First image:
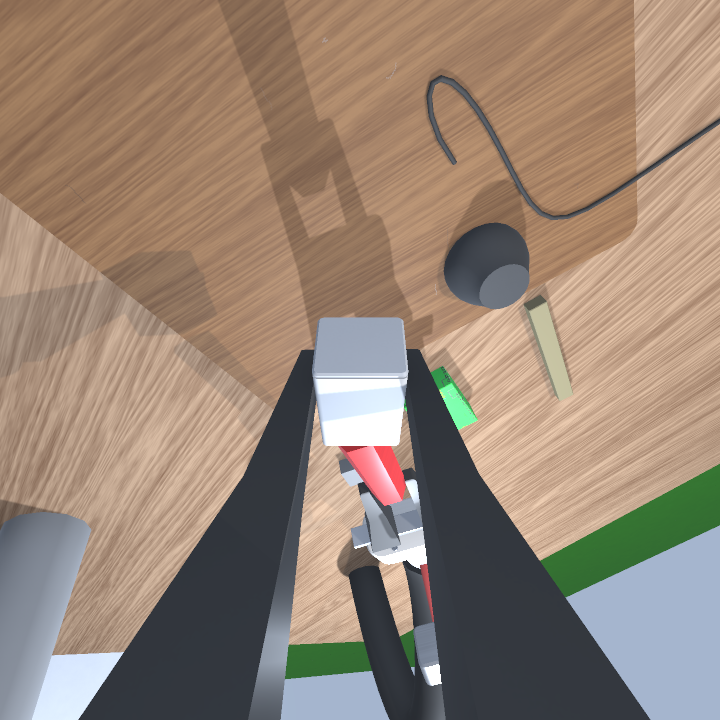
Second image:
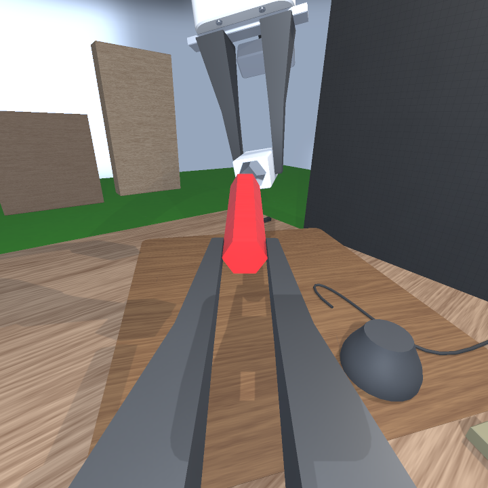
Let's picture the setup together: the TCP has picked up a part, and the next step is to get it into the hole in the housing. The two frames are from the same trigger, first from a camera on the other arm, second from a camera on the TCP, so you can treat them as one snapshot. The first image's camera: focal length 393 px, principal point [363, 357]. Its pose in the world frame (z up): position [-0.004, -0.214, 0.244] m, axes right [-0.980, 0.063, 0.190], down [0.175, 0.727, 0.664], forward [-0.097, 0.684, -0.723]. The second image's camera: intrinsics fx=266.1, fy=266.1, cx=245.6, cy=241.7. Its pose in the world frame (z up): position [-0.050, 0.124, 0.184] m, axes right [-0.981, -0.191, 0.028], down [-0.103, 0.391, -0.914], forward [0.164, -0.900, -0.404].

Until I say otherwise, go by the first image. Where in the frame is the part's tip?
[355, 428]

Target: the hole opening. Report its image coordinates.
[361, 417]

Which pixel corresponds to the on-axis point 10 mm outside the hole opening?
[361, 431]

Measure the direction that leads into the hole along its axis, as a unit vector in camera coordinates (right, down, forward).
[0.00, -0.67, -0.74]

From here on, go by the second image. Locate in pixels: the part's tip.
[245, 186]

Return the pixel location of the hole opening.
[251, 174]

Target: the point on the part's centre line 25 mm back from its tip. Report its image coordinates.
[245, 200]

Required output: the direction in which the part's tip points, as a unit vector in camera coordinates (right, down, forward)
[0.00, -0.56, 0.83]

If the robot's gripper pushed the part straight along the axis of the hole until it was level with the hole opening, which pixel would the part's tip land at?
[249, 180]

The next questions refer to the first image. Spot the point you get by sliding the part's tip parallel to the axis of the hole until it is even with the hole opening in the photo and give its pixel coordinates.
[354, 407]

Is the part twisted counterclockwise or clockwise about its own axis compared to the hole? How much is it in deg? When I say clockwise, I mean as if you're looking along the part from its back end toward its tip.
12° clockwise

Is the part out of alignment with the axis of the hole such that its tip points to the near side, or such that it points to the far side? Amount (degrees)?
8° to the near side

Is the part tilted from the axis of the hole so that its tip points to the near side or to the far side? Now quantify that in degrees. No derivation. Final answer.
8° to the near side

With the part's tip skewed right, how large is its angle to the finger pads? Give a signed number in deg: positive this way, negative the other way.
0

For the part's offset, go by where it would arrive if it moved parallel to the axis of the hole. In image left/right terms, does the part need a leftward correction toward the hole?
No

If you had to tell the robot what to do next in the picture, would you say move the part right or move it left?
I'd say move it right.

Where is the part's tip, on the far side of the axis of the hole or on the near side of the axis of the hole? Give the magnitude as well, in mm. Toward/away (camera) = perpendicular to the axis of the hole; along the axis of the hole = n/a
4.8 mm to the far side

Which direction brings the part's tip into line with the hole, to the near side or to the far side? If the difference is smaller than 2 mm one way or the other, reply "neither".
Near side

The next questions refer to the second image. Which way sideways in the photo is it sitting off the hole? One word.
left

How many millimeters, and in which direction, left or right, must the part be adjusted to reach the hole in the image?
1.8 mm, right
